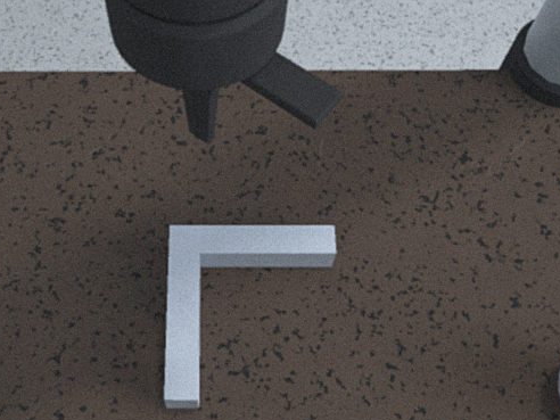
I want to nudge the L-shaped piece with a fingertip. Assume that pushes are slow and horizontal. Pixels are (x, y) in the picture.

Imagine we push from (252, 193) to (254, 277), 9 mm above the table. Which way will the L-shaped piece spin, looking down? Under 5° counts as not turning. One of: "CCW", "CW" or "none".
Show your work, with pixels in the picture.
In the picture, it goes mostly down.
The center of mass is at (220, 283).
The push's line passes right of the center of mass.
Pushing down, right of the center of mass, turns it clockwise.
Answer: CW
